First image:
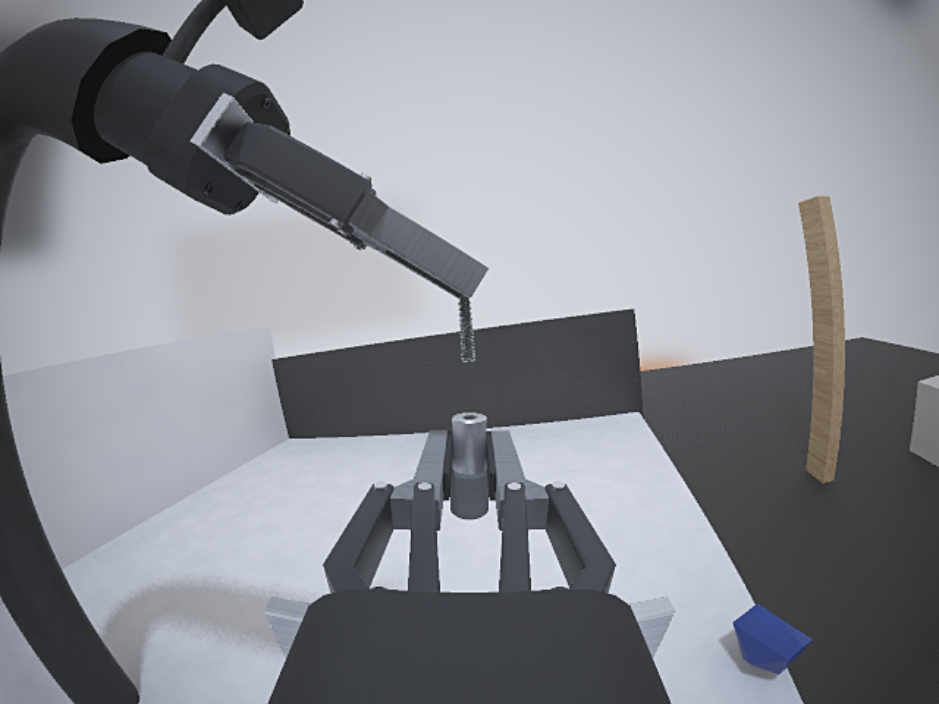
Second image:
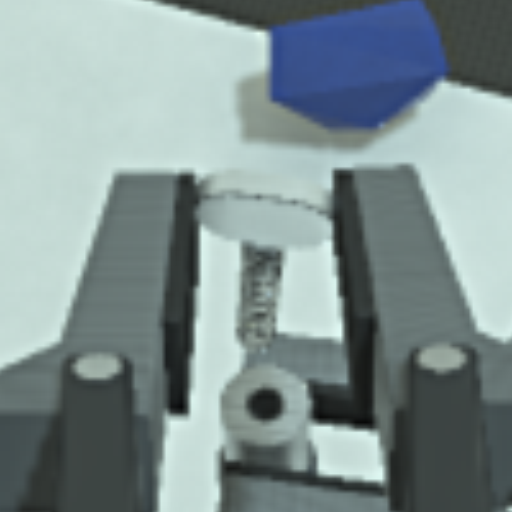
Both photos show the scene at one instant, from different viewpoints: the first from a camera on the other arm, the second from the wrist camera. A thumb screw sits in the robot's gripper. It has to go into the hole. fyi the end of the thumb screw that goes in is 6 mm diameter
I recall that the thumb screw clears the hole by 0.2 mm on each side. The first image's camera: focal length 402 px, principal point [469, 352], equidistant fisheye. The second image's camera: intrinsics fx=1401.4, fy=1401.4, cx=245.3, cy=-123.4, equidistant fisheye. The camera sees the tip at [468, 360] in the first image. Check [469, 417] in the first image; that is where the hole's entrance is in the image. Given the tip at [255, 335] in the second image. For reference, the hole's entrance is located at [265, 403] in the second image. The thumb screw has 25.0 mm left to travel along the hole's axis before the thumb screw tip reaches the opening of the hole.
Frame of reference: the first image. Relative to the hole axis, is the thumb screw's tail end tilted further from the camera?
No
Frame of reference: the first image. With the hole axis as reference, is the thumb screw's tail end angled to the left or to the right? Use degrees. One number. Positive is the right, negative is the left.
-4
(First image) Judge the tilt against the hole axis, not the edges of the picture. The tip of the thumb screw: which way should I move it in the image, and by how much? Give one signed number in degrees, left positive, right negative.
4°
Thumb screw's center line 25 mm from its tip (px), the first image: [464, 302]
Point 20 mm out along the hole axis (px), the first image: [469, 372]
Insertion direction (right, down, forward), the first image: [0.00, 0.99, 0.12]
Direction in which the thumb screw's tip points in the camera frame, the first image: [0.07, 0.98, 0.19]
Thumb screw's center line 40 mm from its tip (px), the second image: [266, 208]
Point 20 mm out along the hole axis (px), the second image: [263, 348]
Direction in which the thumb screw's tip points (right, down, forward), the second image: [-0.03, 0.68, 0.74]
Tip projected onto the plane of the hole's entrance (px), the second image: [258, 405]
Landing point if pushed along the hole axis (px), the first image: [468, 416]
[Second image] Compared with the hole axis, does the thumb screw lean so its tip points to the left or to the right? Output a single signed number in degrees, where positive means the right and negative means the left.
-3
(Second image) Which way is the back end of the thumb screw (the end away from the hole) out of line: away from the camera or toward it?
Toward it
